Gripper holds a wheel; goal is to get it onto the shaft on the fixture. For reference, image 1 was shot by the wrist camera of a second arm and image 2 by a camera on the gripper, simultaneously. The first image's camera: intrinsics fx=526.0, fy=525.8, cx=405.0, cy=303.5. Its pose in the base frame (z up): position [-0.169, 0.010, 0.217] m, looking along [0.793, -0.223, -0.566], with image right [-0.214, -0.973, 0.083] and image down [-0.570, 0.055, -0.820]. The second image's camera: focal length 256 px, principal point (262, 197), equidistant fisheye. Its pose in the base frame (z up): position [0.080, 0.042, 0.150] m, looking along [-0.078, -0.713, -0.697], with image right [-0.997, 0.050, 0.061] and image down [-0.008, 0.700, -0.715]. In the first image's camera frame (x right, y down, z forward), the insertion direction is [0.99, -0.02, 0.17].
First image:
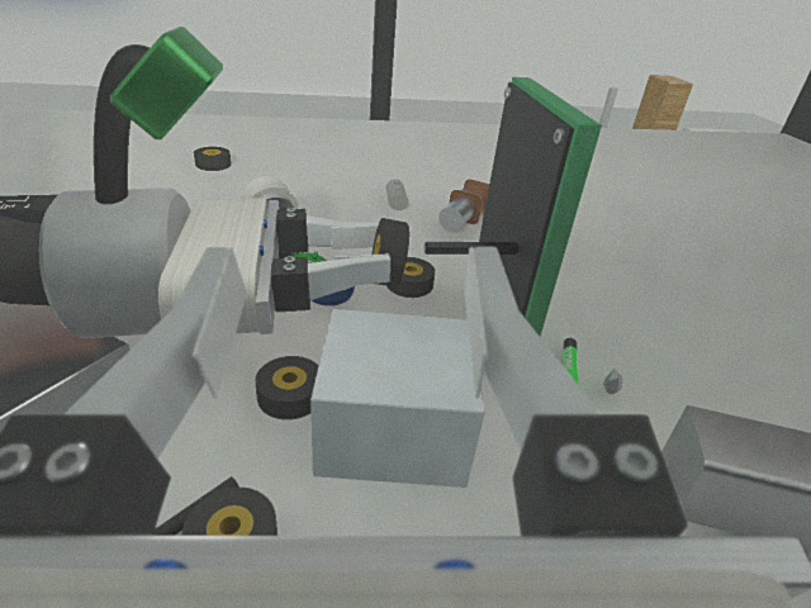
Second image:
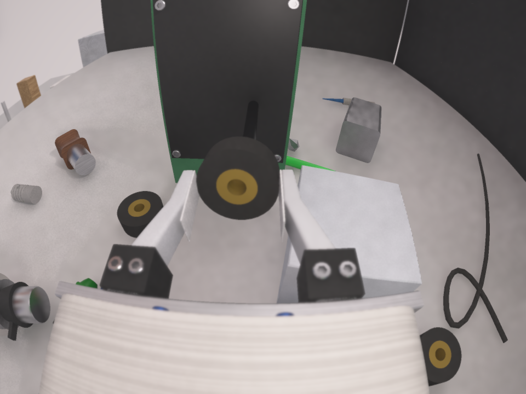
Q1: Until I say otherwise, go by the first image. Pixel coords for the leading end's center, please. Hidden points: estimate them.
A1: (401, 255)

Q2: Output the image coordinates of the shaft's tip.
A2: (424, 248)

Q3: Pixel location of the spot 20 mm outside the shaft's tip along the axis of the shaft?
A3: (389, 247)

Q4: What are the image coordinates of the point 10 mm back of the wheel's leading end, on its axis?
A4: (384, 252)

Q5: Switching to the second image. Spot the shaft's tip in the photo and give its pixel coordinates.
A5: (248, 147)

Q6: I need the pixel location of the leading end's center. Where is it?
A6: (241, 171)

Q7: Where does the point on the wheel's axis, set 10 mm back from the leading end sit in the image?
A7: (238, 182)

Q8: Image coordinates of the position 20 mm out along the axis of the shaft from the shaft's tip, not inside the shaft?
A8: (245, 172)

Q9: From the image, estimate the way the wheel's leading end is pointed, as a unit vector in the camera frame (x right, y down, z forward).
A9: [0.07, -0.57, 0.82]

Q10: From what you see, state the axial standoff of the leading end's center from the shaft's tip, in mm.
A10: 12 mm

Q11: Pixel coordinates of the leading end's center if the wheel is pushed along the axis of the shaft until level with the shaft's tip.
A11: (243, 156)

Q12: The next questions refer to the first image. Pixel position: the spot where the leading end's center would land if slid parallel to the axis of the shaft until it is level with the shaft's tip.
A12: (422, 254)

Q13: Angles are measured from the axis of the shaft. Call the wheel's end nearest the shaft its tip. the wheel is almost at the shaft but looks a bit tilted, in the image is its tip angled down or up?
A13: its tip is angled down.

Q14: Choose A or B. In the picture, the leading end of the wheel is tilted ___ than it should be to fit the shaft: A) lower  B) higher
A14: A

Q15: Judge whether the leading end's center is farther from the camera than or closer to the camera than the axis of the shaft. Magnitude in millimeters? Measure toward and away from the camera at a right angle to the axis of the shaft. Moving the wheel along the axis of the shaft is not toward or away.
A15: farther, 5 mm
